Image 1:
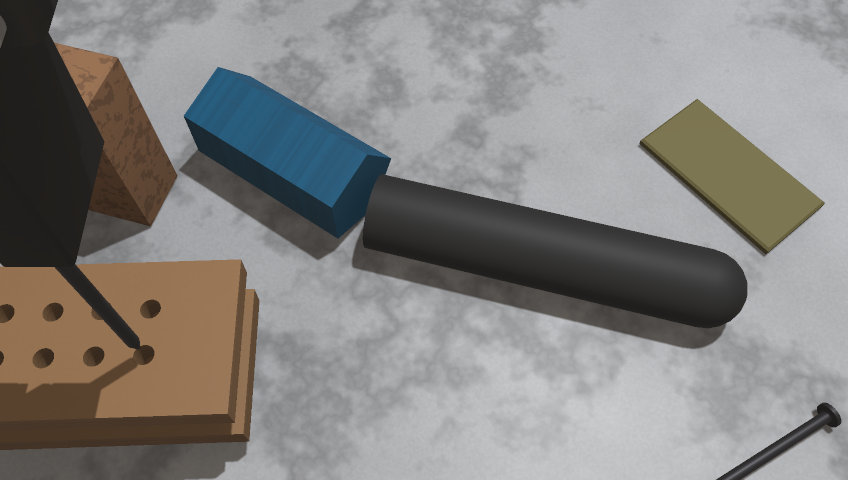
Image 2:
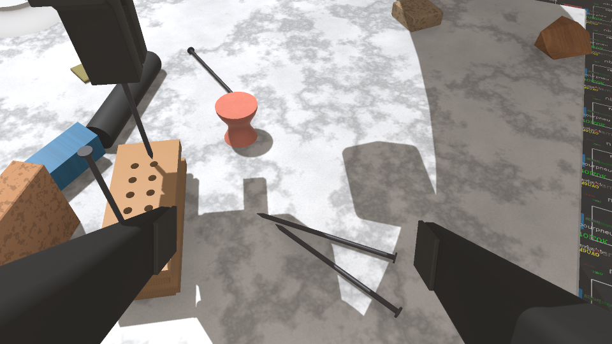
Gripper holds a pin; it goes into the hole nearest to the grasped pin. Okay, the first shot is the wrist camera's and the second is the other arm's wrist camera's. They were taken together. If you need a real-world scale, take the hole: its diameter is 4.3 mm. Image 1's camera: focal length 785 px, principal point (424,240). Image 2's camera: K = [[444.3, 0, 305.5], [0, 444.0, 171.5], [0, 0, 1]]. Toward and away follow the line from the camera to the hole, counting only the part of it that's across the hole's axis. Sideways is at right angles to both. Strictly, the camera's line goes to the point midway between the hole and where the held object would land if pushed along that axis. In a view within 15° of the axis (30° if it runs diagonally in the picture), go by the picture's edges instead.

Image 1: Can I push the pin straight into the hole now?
Yes. It's lined up and straight, so push it straight in.
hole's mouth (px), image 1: (143,354)
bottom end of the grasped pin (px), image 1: (139,348)
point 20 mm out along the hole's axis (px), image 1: (108,316)
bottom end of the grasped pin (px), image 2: (152,158)
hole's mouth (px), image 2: (153,164)
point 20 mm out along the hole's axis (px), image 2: (143,137)
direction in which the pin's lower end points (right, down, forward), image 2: [0.00, 0.67, 0.74]
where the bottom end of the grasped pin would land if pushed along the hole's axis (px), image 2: (154,163)
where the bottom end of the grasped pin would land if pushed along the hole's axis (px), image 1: (145,355)
